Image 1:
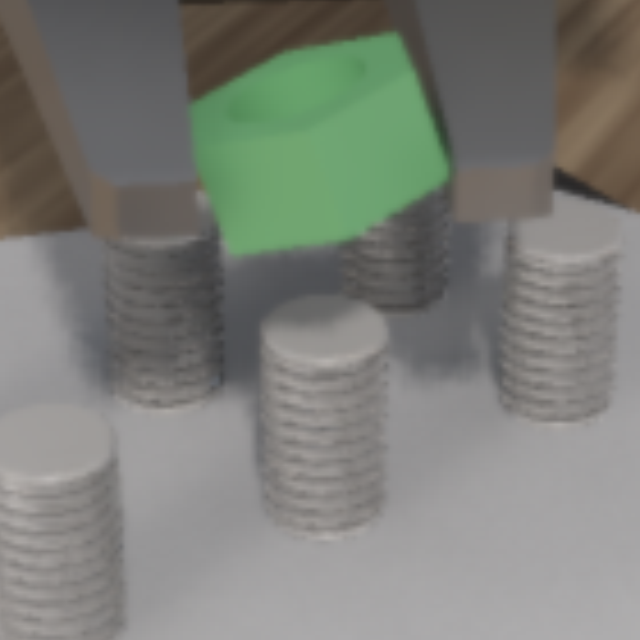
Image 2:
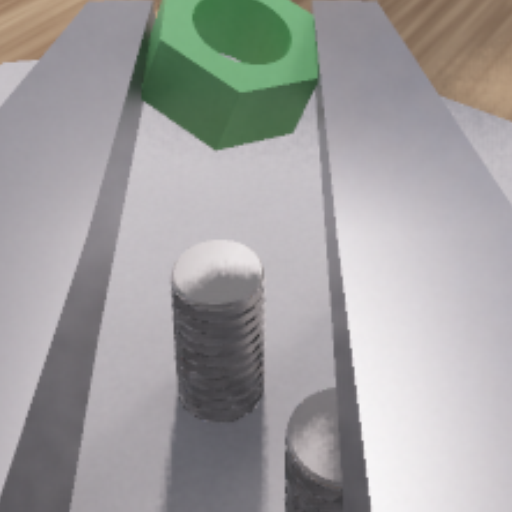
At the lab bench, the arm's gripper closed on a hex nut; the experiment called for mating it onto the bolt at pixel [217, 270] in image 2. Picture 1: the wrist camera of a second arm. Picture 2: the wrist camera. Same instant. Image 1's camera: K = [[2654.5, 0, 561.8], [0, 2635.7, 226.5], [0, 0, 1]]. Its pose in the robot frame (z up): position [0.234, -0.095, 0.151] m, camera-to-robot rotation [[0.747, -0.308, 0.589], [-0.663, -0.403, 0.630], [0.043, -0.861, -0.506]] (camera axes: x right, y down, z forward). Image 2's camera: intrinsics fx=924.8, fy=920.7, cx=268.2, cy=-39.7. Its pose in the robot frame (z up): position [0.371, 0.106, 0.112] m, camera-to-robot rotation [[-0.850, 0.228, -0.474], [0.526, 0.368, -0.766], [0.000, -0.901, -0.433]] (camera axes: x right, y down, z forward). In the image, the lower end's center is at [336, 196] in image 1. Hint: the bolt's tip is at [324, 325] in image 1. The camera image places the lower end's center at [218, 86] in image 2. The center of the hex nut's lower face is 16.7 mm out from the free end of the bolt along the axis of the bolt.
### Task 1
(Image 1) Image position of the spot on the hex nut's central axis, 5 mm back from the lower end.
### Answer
[312, 134]
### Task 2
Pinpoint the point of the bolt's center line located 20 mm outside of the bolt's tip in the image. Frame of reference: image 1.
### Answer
[324, 95]
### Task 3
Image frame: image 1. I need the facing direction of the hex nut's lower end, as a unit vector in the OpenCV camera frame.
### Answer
[0.30, 0.88, 0.38]
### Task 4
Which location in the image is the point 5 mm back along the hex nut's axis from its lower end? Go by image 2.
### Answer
[232, 52]
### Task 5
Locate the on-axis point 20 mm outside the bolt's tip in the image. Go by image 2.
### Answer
[212, 110]
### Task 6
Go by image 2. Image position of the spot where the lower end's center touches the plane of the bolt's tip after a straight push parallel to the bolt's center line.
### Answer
[222, 210]
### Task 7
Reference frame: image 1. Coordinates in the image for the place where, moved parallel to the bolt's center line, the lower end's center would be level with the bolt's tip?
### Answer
[336, 392]
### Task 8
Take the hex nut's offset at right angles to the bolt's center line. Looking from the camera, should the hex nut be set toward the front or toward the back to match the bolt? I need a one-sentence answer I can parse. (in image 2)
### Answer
It should be set toward the front.
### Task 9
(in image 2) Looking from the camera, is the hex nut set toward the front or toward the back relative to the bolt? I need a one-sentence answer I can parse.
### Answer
It is set toward the back.
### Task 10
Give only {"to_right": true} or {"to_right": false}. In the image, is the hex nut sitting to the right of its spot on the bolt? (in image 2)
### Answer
{"to_right": true}
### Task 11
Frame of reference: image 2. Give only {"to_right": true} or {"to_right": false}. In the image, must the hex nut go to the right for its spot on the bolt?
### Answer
{"to_right": false}
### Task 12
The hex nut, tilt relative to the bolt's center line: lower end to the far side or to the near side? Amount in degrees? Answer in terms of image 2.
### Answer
far side, 12°
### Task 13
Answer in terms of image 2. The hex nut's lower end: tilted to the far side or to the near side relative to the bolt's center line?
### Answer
far side
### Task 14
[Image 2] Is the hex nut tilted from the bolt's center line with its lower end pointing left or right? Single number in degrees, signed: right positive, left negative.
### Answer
-17
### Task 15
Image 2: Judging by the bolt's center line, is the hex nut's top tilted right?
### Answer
yes
